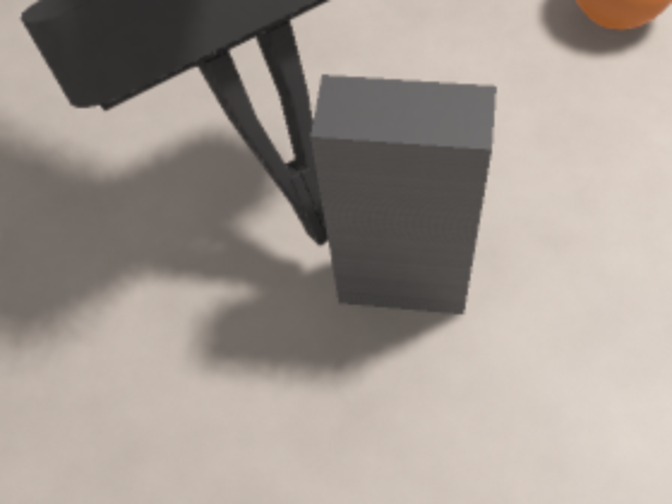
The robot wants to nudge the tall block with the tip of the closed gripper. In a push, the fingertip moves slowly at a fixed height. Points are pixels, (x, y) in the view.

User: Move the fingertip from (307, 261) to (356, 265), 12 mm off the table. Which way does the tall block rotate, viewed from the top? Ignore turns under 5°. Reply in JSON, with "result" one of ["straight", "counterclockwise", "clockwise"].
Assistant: {"result": "straight"}

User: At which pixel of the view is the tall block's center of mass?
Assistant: (404, 213)
